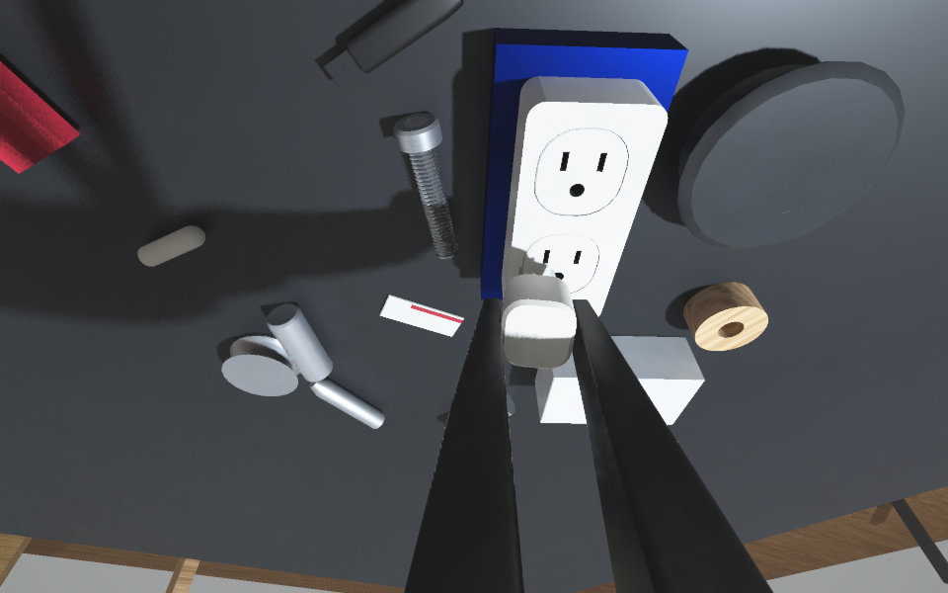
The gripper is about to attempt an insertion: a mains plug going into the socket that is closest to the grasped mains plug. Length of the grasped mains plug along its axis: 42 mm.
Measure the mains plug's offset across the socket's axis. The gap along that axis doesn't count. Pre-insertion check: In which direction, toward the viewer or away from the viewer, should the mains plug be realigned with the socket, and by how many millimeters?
Toward the viewer, 3.6 mm
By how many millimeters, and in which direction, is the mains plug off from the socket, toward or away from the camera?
3.6 mm away from the camera
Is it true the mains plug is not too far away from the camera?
No
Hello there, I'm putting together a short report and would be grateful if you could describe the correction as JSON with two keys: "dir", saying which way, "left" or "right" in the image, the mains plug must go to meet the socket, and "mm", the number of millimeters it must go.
{"dir": "right", "mm": 11.6}
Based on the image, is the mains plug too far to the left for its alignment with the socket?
Yes
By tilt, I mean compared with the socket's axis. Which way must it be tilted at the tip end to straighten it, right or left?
left
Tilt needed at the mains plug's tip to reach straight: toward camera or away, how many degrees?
Toward, 20°
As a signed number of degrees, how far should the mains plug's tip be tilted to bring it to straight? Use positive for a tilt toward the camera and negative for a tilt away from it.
+20°
